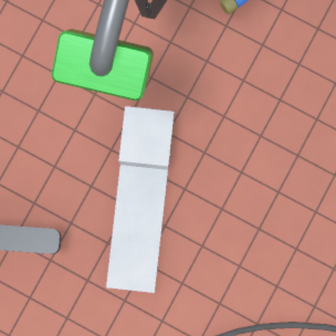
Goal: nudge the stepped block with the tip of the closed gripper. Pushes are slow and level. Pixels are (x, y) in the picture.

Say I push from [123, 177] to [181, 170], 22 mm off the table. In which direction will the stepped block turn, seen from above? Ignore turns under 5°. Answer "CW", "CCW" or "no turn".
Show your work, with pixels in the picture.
In the picture, it goes mostly right.
The center of mass is at [143, 176].
The push's line passes through the center of mass.
Pushing right, through the center of mass, slides it with almost no turn.
Answer: no turn
